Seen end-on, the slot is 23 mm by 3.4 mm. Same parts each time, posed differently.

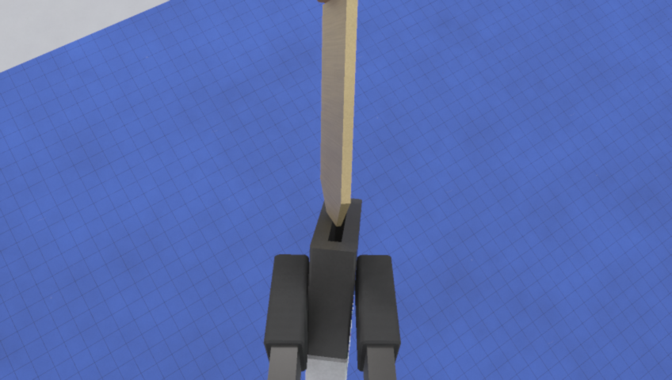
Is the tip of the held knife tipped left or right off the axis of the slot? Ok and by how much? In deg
2° right
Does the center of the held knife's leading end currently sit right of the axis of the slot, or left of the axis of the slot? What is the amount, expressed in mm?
1.6 mm left
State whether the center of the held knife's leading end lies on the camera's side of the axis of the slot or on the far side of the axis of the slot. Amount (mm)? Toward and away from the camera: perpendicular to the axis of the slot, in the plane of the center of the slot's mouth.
1.2 mm to the camera's side
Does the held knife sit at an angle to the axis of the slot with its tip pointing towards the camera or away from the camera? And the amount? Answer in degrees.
6° towards
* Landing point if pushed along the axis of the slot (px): (333, 222)

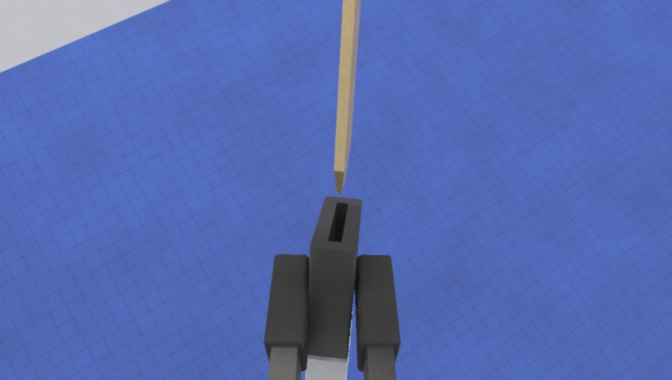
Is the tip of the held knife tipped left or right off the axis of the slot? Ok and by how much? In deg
0°
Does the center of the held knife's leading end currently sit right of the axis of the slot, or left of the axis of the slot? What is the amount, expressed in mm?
0.0 mm
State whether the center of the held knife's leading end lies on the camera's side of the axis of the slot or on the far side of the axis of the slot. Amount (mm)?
0.0 mm
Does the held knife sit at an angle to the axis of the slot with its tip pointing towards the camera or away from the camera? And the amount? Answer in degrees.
0°
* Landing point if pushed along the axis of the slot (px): (339, 220)

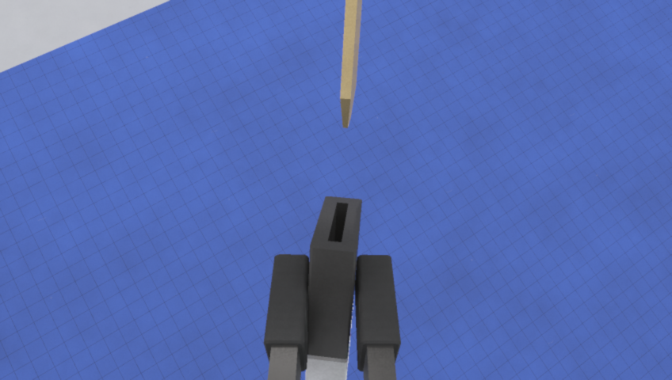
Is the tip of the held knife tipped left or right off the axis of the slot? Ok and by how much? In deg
0°
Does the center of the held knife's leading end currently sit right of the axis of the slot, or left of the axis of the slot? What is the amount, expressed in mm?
0.4 mm right
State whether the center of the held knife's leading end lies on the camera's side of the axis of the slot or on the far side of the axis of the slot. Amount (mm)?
3.6 mm to the far side
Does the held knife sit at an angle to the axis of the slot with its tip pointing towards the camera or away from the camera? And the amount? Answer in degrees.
0°
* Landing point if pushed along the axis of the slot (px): (340, 214)
